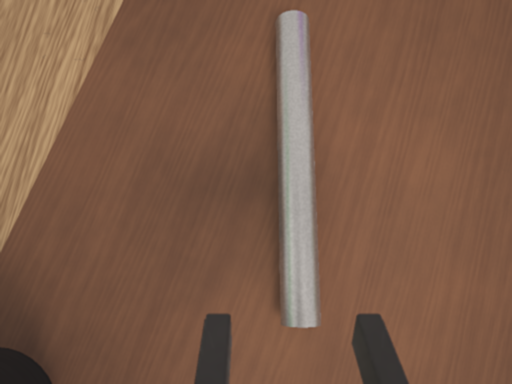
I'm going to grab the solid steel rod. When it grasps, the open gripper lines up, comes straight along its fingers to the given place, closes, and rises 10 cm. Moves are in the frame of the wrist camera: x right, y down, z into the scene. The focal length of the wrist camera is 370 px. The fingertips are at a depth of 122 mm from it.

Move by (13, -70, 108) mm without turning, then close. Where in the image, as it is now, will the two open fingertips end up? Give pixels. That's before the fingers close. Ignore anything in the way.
(263, 151) and (327, 151)

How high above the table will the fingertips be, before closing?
11 mm

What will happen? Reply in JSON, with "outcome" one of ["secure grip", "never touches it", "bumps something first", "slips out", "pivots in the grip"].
{"outcome": "secure grip"}
